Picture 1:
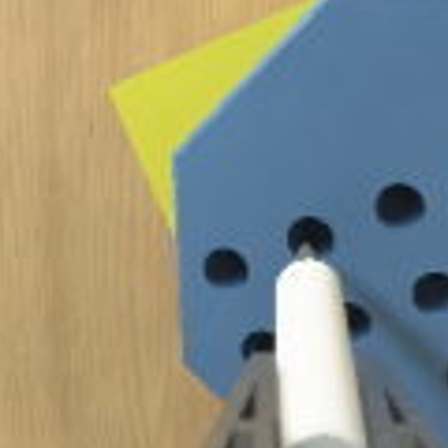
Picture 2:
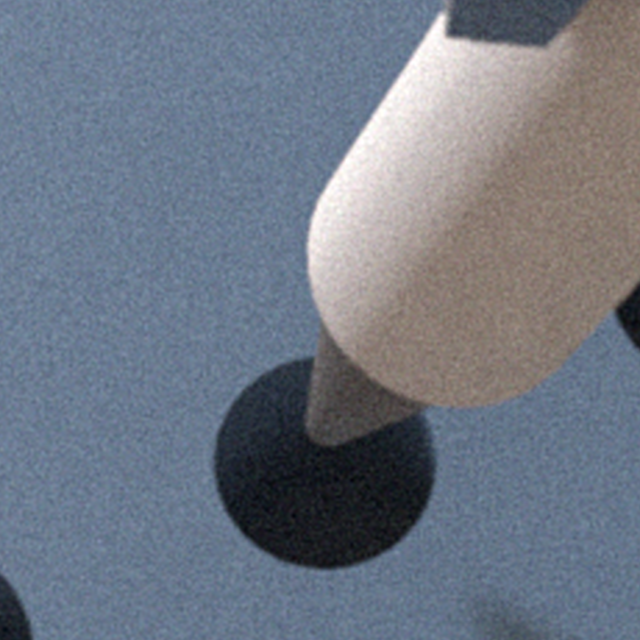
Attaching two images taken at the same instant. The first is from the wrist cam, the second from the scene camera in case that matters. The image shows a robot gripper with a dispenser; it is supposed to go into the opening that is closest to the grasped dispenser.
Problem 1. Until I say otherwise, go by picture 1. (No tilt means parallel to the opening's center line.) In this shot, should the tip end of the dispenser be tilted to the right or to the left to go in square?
It should be tilted to the right.
